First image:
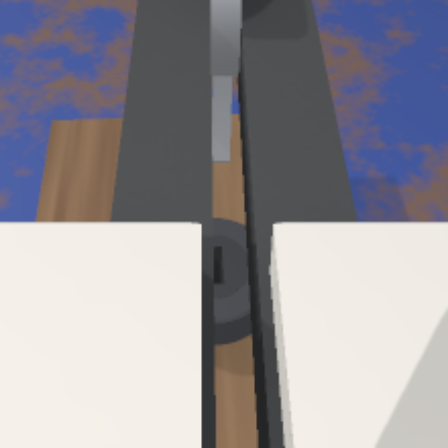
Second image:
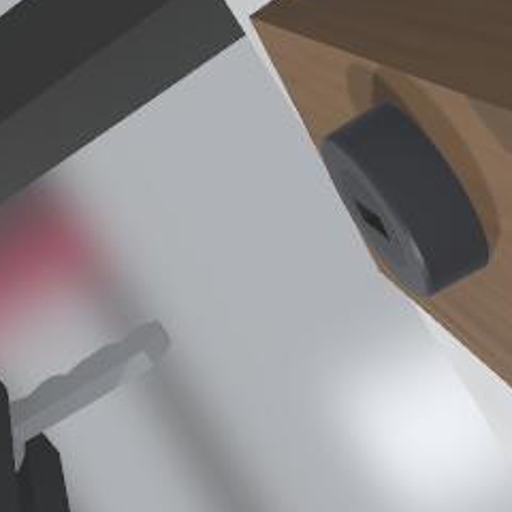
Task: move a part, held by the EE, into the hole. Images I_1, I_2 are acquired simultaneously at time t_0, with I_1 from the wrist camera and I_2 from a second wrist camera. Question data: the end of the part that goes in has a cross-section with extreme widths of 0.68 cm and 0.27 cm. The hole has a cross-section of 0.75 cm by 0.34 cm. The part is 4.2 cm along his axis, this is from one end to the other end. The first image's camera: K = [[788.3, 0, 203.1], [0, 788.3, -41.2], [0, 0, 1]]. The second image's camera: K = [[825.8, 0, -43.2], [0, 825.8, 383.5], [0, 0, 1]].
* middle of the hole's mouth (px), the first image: (213, 265)
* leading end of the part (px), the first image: (220, 158)
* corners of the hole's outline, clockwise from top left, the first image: (202, 247), (221, 246), (224, 284), (204, 284)
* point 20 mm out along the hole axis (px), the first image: (214, 183)
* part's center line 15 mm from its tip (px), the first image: (221, 85)
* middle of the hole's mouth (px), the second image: (371, 218)
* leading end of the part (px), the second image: (164, 331)
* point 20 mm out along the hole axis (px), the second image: (209, 313)
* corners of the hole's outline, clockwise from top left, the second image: (352, 196), (379, 217), (392, 241), (364, 220)
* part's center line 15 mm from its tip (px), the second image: (59, 394)
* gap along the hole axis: 26 mm
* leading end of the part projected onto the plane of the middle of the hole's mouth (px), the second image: (368, 211)
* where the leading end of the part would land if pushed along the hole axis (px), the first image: (218, 264)

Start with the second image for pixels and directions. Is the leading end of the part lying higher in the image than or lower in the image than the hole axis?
higher

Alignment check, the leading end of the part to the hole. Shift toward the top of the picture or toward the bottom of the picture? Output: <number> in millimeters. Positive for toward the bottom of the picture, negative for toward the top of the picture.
1

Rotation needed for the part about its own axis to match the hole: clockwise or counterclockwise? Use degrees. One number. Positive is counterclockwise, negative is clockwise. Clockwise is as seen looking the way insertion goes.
2.8

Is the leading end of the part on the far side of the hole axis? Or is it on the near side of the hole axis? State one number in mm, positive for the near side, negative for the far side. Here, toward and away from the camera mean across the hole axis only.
0

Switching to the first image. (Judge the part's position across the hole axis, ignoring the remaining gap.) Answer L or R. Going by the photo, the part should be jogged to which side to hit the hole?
L

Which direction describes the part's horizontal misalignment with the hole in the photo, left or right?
Right
